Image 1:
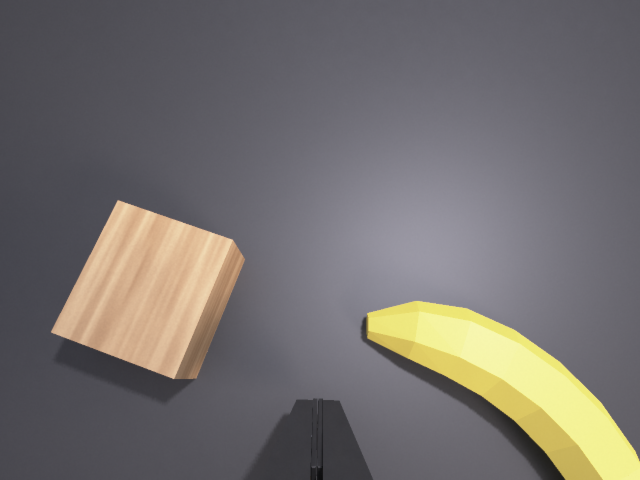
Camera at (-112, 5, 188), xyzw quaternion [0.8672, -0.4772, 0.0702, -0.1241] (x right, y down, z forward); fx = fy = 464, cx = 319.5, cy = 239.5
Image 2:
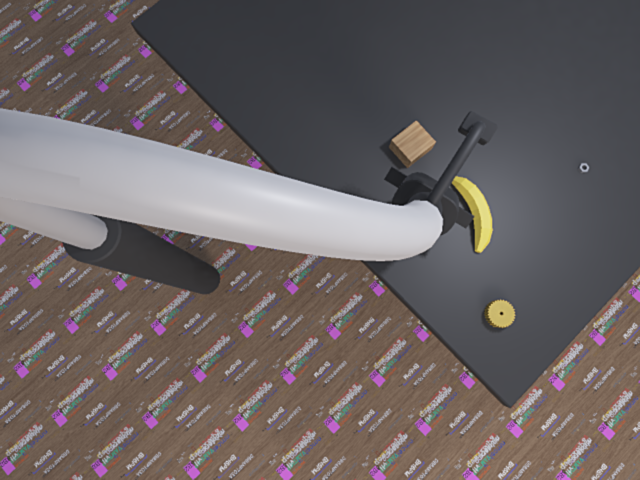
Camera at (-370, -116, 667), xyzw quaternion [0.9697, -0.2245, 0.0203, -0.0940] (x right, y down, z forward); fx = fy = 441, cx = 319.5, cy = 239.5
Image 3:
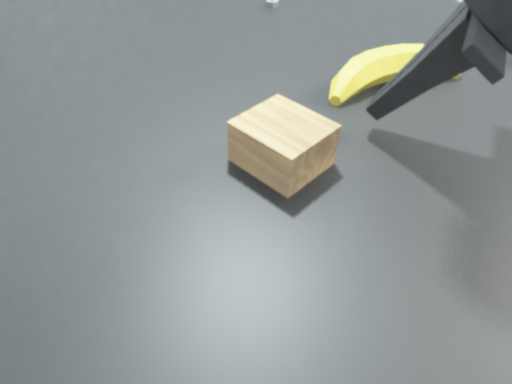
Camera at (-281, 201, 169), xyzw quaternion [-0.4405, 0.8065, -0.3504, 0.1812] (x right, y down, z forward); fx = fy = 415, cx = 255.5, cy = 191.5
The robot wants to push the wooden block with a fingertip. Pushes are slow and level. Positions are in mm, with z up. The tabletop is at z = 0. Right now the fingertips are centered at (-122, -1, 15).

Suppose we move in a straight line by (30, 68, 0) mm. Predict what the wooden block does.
It slides, and turns counterclockwise by about 25° (seen from above).

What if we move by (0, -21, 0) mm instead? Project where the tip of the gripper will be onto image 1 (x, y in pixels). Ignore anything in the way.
(368, 444)

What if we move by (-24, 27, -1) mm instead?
(217, 428)
